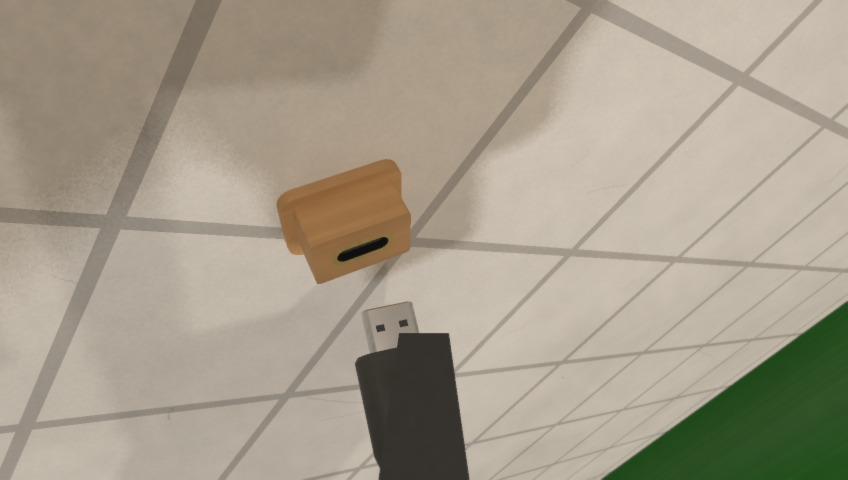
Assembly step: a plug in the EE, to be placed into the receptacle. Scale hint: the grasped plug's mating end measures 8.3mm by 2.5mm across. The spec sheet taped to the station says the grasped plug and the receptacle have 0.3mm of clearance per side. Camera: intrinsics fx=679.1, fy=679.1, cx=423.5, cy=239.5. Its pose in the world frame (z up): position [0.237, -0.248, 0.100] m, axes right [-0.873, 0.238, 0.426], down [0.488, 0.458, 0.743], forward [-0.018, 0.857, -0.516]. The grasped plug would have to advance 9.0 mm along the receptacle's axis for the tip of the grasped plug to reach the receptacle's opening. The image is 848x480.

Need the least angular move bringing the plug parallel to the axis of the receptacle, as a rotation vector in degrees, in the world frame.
[15, -15, 0]

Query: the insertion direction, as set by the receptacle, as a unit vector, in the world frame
[0.00, 0.00, -1.00]

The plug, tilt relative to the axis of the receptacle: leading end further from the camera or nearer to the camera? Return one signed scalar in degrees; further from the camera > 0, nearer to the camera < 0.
-16

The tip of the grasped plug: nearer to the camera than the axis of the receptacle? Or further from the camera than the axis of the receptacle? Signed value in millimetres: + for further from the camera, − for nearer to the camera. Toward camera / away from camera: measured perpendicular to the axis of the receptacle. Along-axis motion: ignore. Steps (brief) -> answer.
Leading end at (386, 306), receptacle at (363, 249)
Gap along the axis ≈ 9.0 mm
Pushed straight in, it lands at (364, 263)
Its miss has a component of 13.1 px further from the camera
Scale that way ≈ 3.29 px/mm
Offset = 13.1 / 3.29 = 4.0 mm
Final answer: 4.0

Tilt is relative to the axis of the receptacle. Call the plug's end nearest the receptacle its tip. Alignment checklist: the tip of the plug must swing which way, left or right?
left

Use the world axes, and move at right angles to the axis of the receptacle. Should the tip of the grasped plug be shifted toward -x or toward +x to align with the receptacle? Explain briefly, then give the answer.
Move to the right ≈ 0.8 mm, along [-1.00, 0.08, 0.00]
Move further from the camera ≈ -4.0 mm, along [0.08, 1.00, 0.00]
x: 0.8 × -1.0 + -4.0 × 0.08 = -1.1 mm
Final answer: -x

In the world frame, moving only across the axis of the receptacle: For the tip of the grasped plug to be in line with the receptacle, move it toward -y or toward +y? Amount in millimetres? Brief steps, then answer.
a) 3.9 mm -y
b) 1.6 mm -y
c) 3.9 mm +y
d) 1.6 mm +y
Move to the right ≈ 0.8 mm, along [-1.00, 0.08, 0.00]
Move further from the camera ≈ -4.0 mm, along [0.08, 1.00, 0.00]
y: 0.8 × 0.08 + -4.0 × 1.0 = -3.9 mm
Final answer: a

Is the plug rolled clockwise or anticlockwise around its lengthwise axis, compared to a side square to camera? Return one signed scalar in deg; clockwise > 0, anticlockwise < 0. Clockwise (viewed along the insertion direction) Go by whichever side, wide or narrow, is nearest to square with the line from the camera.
8

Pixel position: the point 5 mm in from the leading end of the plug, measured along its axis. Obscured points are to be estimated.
(393, 337)

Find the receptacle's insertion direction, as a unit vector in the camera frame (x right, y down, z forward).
[-0.43, -0.74, 0.52]

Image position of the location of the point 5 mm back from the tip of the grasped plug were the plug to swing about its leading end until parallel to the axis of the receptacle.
(399, 332)
